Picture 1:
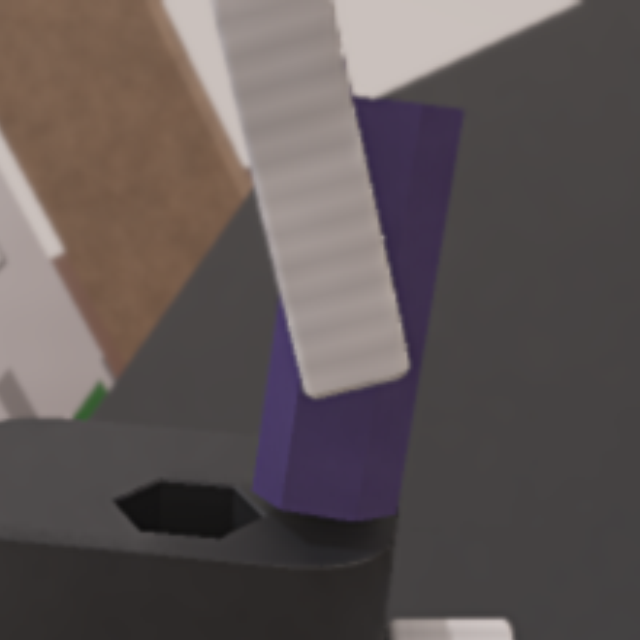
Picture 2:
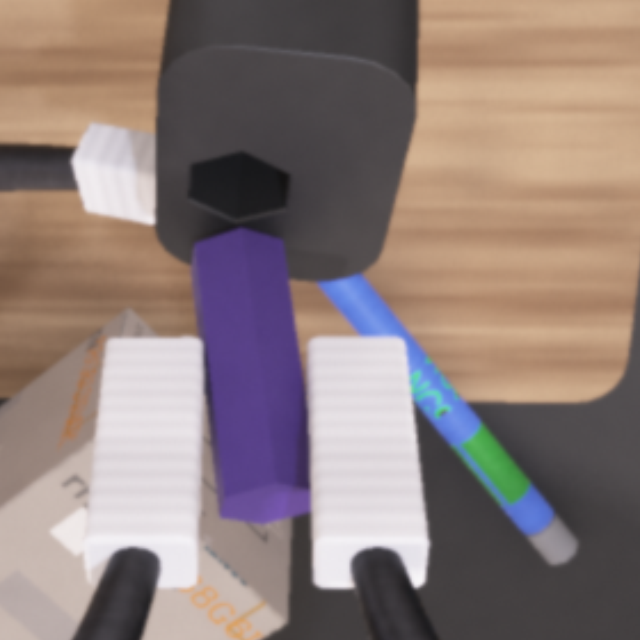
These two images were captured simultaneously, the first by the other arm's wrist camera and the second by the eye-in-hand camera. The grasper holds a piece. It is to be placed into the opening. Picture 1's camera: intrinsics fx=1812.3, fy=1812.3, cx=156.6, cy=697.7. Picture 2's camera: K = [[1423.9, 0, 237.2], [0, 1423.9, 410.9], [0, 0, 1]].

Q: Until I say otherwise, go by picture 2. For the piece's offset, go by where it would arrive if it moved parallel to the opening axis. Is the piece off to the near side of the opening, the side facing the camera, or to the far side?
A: far

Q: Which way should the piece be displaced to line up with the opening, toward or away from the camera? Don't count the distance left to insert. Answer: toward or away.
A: toward

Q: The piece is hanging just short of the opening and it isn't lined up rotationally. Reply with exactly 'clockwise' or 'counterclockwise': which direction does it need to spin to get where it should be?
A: counterclockwise

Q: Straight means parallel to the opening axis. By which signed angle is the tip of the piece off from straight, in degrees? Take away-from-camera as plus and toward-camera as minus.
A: -3°

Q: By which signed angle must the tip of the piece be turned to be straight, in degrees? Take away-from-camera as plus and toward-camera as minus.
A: +3°

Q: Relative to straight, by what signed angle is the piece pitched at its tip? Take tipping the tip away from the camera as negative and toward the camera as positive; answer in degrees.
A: +3°

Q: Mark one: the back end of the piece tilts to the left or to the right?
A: right

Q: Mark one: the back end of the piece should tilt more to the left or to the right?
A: left

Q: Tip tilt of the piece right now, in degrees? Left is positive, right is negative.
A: +11°
